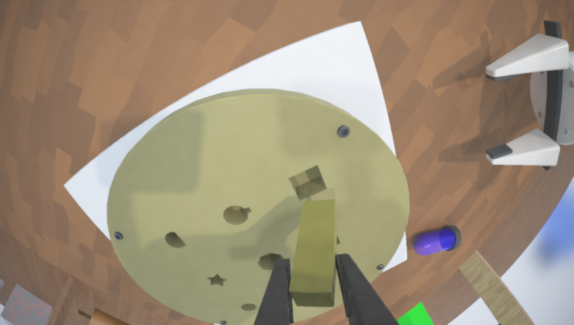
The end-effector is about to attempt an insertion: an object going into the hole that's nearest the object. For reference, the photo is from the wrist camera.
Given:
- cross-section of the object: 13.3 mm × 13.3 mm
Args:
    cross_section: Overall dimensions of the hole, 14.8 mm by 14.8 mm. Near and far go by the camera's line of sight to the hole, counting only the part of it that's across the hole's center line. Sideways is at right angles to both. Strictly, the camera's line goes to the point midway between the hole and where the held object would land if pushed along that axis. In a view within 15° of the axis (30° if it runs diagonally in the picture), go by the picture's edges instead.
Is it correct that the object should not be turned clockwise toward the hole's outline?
Yes
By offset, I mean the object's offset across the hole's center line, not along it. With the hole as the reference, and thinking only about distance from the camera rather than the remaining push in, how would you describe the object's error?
Further from the camera than the target
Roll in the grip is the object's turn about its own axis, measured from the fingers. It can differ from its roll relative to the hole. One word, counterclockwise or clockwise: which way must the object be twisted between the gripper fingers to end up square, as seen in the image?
clockwise
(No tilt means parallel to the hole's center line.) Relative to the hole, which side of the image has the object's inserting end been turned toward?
Right
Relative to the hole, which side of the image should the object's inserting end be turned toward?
Left
